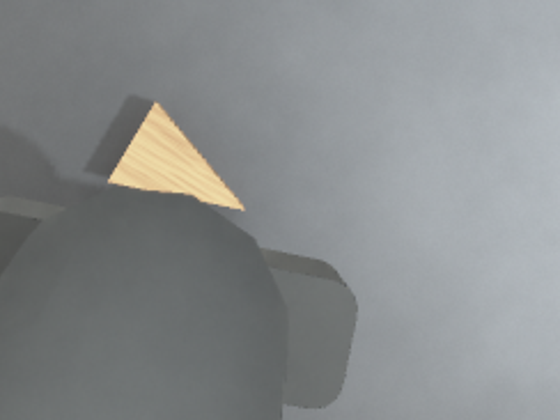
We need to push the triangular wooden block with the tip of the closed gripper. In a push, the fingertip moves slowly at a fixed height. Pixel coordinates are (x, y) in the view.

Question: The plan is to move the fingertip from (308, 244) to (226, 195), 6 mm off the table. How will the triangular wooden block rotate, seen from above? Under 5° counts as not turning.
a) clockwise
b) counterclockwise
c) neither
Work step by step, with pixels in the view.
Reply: In the view, it goes mostly left.
The center of mass is at (170, 163).
The push's line passes through the center of mass.
Pushing left, through the center of mass, slides it with almost no turn.
Answer: c
